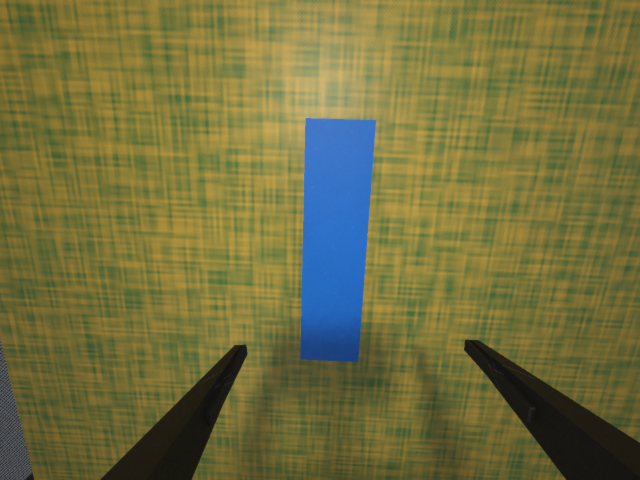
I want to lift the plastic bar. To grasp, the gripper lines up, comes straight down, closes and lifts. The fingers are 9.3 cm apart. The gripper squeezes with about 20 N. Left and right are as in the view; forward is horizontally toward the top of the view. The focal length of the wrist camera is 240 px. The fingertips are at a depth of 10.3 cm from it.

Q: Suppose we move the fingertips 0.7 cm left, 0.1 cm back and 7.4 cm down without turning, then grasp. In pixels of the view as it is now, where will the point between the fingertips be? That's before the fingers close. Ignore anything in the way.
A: (332, 284)

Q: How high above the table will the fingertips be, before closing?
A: 0.8 cm

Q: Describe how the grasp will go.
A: It's held firmly, and lifts cleanly.

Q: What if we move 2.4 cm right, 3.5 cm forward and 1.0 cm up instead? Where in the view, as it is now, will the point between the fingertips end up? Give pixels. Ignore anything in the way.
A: (425, 277)

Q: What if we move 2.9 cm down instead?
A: (347, 313)

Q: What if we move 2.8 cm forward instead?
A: (355, 286)

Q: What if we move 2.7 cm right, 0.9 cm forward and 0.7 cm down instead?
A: (411, 319)
